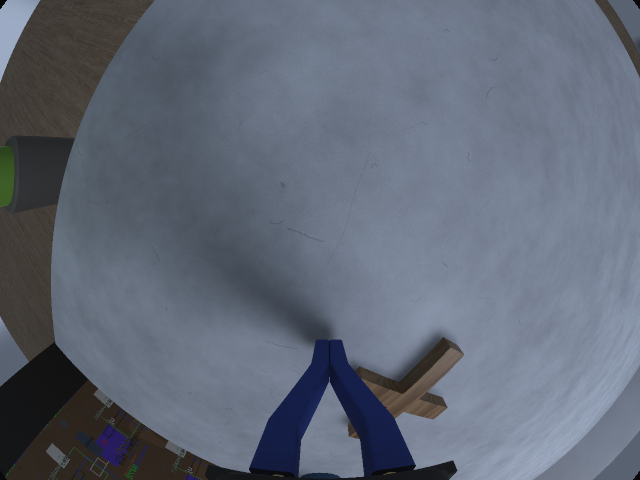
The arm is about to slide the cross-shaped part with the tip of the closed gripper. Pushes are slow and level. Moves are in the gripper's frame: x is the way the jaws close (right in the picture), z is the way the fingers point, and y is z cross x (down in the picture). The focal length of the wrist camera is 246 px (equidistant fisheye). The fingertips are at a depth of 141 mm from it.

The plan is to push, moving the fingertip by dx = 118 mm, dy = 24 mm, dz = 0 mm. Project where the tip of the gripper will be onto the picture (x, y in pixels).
(480, 358)

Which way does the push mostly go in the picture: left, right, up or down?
right

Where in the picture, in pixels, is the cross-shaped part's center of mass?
(401, 397)

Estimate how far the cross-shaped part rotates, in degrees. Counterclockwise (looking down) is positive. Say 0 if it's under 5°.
-36

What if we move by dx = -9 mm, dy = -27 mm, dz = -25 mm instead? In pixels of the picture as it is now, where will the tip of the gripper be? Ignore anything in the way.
(311, 338)

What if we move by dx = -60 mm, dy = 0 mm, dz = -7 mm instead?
(231, 351)

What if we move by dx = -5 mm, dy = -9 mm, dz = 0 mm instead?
(319, 339)
